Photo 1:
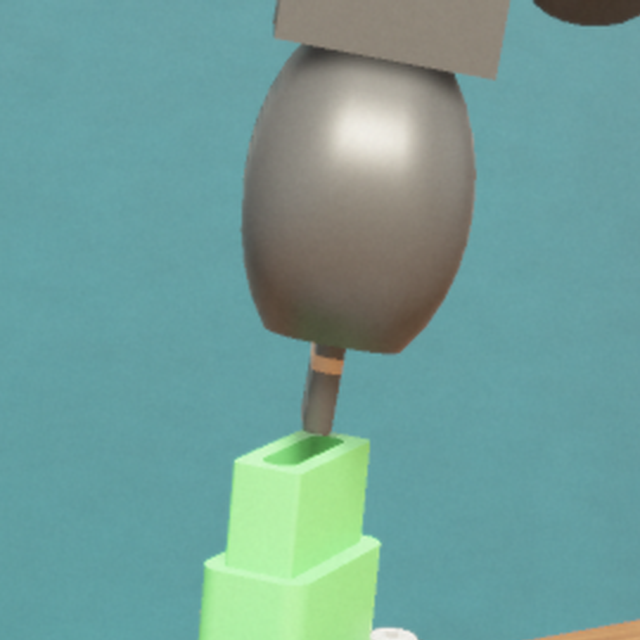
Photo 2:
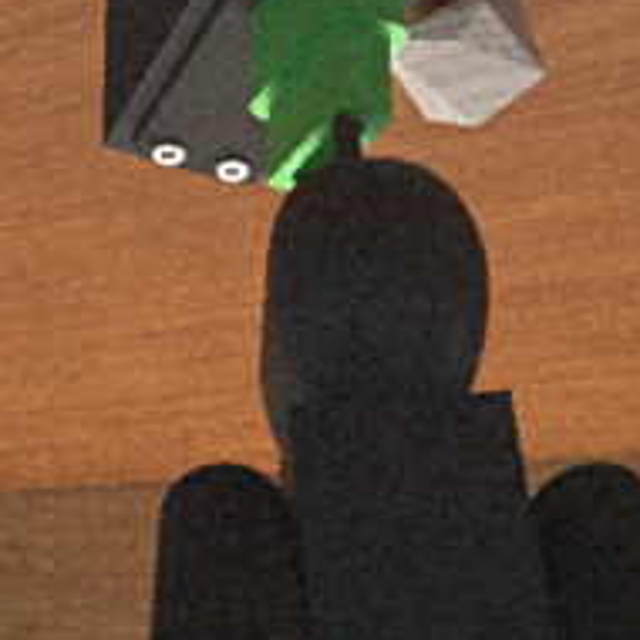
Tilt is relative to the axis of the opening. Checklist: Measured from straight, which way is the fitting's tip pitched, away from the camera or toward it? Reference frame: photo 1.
The tip is pitched 4° toward the camera.
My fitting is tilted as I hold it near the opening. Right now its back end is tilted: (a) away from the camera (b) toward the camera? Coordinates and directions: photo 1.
a
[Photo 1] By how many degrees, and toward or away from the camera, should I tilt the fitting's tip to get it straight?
4 degrees, away from the camera.
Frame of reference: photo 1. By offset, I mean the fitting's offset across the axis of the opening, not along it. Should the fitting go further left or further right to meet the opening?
left
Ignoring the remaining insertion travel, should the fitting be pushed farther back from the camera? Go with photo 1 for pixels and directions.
No.
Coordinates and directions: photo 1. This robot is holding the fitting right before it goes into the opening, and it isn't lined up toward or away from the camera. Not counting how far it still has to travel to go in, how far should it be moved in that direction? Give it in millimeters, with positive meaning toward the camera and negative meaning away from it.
+4 mm
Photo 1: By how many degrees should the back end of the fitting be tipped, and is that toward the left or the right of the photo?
5°, toward the left.
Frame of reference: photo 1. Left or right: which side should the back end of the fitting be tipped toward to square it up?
Left
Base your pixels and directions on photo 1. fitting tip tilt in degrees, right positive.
-5
